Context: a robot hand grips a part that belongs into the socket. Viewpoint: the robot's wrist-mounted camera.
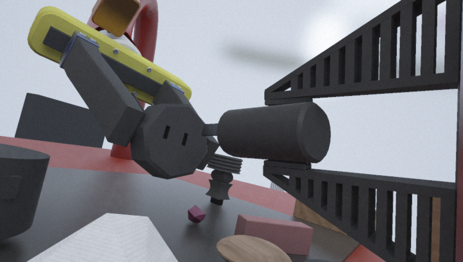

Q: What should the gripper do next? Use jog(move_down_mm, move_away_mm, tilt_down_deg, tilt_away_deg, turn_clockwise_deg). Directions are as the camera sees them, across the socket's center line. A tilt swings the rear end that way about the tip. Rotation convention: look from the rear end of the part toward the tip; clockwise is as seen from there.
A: jog(0.9, -12.4, 0, 0, -1)
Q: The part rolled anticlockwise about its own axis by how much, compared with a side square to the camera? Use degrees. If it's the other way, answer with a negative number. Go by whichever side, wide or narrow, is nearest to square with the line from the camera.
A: -20
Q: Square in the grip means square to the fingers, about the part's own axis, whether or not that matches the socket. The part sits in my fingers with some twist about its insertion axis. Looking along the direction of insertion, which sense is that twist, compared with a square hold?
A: Clockwise
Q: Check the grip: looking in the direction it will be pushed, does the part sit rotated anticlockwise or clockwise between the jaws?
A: It sits rotated clockwise between the jaws.
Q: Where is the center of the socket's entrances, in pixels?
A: [176, 135]
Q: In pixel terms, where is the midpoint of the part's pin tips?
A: [211, 134]
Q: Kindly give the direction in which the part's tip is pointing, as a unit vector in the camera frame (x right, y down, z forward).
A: [-0.71, 0.00, 0.70]
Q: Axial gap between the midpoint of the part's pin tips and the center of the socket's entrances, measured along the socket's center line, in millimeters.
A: 16.5 mm
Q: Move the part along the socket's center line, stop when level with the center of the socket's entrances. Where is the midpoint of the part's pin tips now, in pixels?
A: [193, 134]
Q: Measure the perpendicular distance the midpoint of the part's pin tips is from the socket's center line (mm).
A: 12.4
